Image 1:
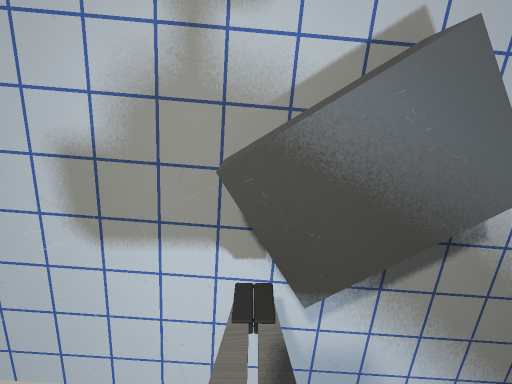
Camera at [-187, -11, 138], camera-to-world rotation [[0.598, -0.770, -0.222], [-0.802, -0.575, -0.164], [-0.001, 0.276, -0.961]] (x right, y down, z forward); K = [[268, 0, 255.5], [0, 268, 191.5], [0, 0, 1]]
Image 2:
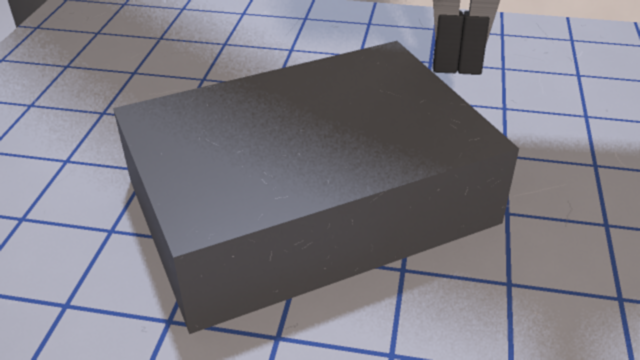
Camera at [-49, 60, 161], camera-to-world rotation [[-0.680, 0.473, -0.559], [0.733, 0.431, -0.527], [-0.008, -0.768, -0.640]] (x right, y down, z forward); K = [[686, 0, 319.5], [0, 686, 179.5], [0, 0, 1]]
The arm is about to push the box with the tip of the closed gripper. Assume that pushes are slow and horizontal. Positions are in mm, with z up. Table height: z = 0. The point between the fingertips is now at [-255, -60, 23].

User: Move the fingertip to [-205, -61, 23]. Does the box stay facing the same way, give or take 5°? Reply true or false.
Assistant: true

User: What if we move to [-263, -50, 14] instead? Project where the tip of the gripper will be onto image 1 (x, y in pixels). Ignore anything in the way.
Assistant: [228, 279]
